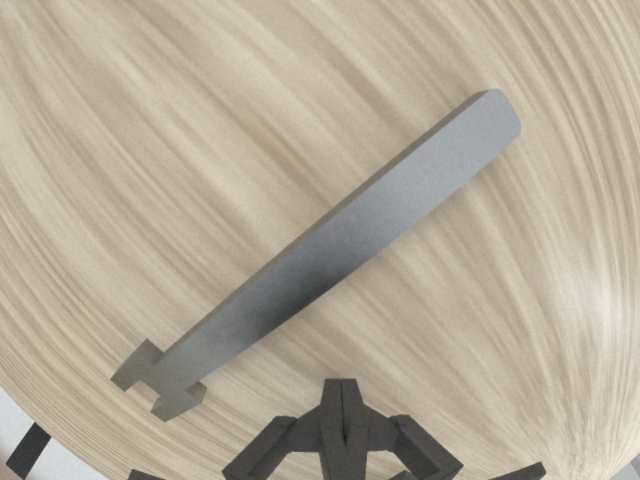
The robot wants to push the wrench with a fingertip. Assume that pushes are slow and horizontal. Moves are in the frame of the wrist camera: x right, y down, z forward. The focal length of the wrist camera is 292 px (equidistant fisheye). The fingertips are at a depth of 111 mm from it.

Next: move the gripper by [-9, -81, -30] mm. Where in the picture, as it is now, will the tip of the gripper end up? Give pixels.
[317, 173]

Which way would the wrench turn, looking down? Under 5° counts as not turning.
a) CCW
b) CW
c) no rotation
a

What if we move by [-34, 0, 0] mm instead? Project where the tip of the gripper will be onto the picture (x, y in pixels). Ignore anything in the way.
[258, 387]
